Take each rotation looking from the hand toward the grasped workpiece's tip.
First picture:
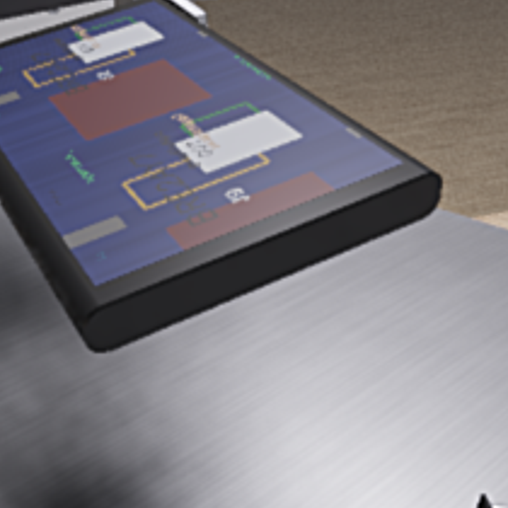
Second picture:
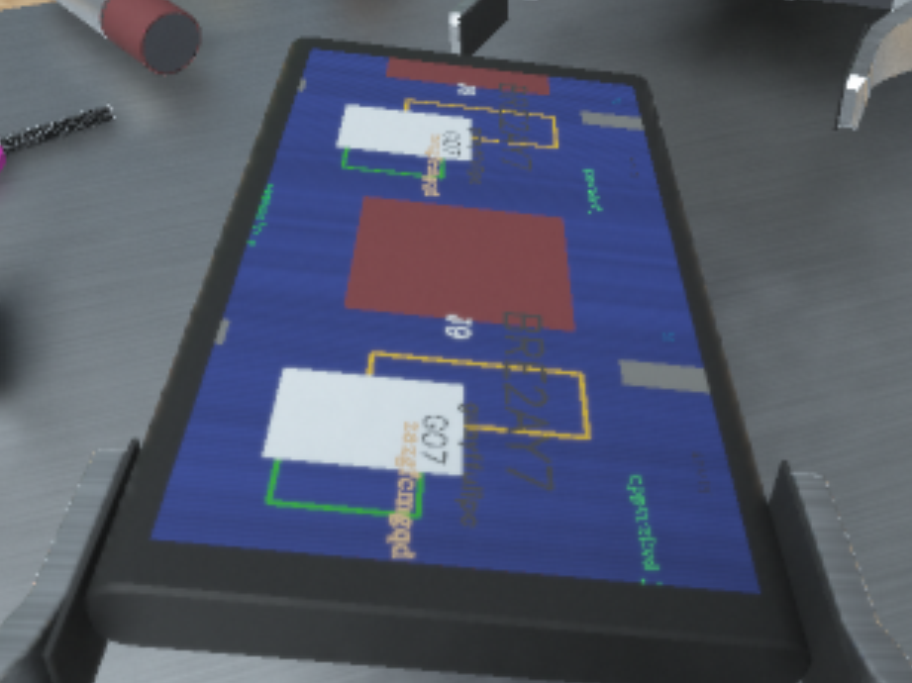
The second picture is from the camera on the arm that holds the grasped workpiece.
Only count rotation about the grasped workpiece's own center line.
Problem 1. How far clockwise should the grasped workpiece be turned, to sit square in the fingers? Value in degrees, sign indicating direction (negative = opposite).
-5
